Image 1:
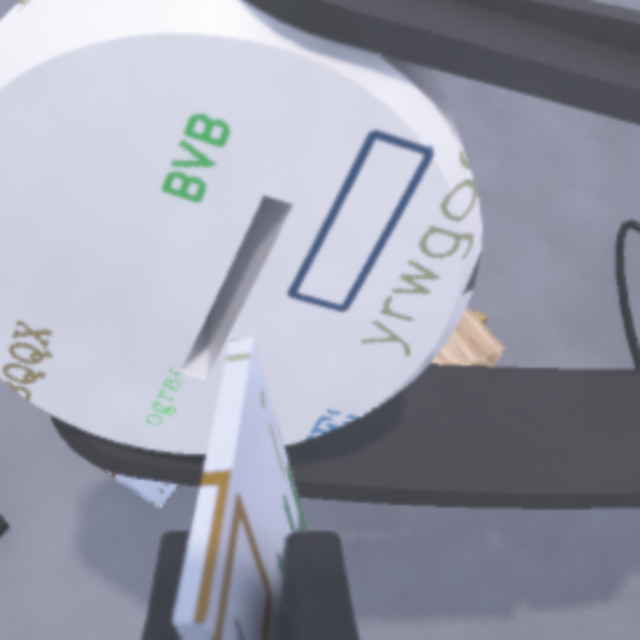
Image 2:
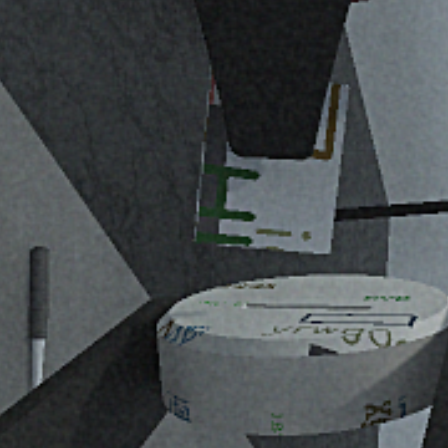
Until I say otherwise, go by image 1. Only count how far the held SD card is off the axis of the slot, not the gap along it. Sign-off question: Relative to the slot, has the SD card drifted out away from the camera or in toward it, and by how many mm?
Out away from the camera, 7.3 mm
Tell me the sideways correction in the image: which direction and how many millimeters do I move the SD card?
Left, 4.0 mm
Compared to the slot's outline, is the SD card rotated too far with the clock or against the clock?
against
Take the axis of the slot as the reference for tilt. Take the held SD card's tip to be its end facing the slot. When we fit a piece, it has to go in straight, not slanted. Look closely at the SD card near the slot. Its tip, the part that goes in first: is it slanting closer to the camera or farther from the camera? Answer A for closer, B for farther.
B
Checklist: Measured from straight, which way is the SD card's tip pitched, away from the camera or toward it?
The tip is pitched 9° away from the camera.
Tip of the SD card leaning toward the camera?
No
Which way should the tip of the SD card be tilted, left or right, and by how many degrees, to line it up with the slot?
Left, 4 degrees
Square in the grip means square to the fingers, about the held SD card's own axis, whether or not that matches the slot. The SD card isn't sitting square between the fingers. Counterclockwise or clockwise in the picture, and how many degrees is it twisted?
Counterclockwise, 13°
